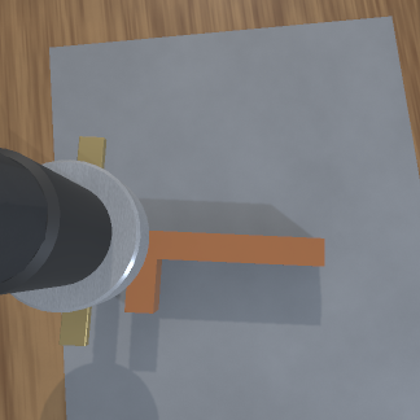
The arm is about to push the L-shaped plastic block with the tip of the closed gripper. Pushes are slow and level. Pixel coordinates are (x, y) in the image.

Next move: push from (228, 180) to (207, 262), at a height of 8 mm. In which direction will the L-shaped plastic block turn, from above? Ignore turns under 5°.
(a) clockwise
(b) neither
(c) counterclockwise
b

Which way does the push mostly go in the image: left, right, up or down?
down
